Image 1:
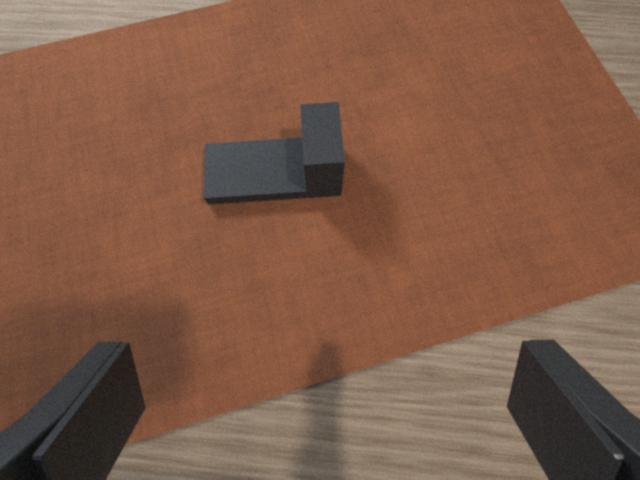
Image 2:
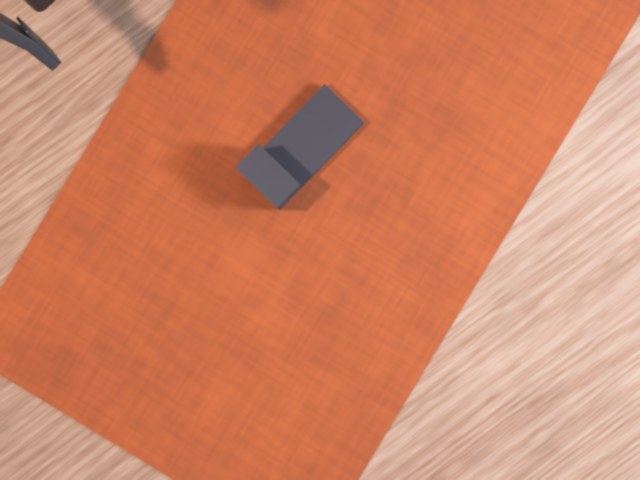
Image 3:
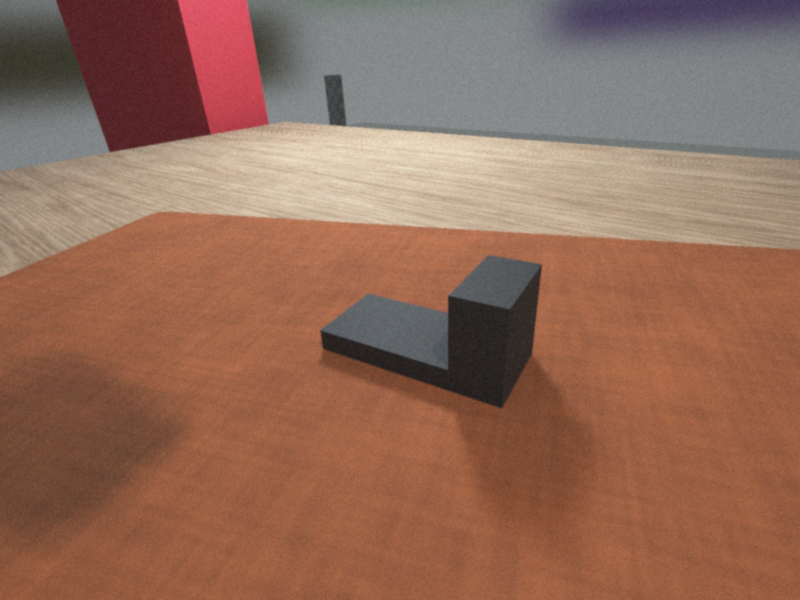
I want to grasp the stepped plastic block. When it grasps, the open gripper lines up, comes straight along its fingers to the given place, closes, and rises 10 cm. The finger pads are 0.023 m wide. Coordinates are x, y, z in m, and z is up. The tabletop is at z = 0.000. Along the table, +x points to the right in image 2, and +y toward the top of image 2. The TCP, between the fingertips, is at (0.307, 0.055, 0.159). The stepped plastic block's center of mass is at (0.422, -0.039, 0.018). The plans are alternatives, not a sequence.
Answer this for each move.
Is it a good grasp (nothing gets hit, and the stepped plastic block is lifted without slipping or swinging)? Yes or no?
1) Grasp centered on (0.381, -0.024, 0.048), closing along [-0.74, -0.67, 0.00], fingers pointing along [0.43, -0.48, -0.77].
No
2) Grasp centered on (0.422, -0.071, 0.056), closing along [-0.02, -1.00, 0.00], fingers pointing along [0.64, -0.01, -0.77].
No
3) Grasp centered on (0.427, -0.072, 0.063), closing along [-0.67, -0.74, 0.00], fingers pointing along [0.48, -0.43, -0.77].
No
